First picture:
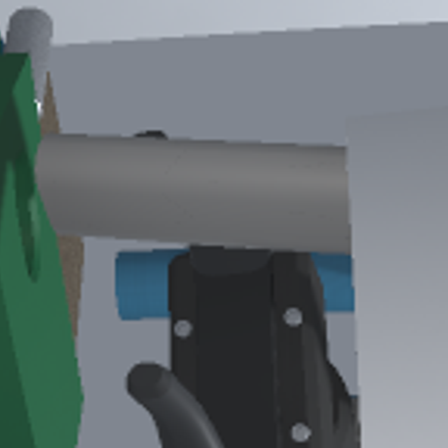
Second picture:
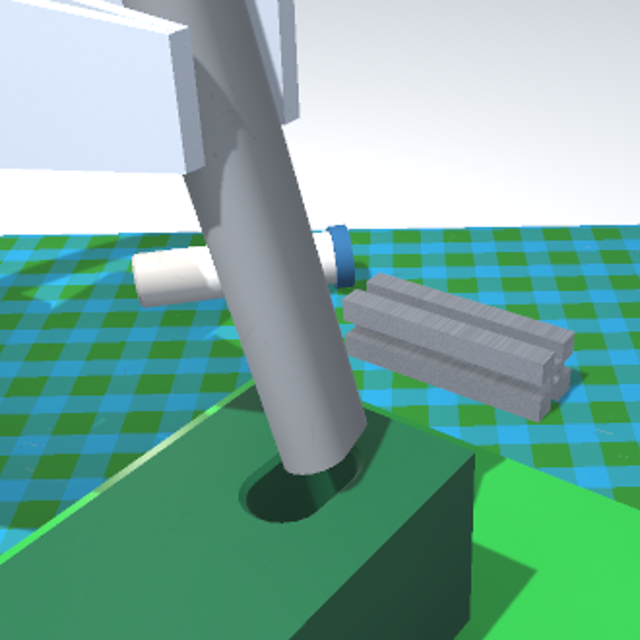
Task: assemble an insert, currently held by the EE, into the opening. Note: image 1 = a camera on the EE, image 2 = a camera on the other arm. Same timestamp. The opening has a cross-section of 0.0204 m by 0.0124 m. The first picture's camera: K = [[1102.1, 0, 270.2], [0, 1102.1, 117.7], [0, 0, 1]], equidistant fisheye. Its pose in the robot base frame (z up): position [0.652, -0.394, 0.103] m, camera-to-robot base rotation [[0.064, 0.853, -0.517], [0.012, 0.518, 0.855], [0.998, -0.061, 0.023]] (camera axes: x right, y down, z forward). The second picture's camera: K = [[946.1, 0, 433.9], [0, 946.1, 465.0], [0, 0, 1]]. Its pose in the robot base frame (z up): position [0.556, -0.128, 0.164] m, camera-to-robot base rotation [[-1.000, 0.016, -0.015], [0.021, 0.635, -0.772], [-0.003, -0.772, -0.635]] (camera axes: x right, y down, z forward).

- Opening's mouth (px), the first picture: (28, 215)
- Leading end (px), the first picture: (55, 184)
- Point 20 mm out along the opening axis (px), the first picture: (154, 208)
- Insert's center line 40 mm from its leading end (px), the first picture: (307, 199)
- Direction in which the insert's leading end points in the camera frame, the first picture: [-0.97, -0.04, 0.22]
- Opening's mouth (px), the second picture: (302, 477)
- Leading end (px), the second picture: (326, 442)
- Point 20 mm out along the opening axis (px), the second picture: (289, 370)
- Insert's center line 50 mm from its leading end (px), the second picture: (221, 112)
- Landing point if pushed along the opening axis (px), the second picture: (328, 466)
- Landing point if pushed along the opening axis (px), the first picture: (26, 185)

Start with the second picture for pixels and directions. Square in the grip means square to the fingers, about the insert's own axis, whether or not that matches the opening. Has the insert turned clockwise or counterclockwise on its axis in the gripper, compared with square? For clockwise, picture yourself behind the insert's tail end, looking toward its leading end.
Counterclockwise

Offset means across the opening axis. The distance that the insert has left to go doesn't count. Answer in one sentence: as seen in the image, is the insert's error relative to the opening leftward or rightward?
Its error is rightward.

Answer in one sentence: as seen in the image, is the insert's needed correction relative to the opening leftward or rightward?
Its needed correction is leftward.

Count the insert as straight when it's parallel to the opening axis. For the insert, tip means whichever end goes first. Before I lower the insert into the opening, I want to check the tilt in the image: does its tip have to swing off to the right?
No

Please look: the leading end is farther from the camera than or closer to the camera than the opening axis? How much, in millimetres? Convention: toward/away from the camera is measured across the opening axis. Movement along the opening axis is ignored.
Farther, 2 mm

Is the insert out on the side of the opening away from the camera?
Yes

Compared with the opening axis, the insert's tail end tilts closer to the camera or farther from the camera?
Farther

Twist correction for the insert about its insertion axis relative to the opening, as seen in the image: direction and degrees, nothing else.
clockwise 16°

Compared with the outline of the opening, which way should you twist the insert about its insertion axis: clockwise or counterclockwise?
Twist it clockwise.
